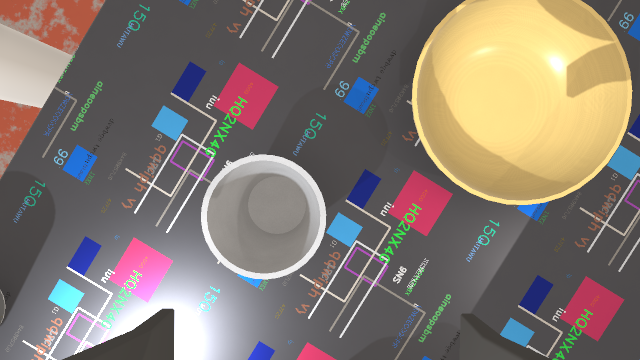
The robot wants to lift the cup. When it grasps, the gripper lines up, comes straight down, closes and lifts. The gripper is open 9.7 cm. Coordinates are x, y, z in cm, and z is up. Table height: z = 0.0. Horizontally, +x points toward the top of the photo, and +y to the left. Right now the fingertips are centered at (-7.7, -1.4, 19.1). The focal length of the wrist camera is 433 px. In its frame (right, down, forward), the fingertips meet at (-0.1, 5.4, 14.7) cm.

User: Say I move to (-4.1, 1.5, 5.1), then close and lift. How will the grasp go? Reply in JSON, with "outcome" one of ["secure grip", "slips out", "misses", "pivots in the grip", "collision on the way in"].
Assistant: {"outcome": "secure grip"}
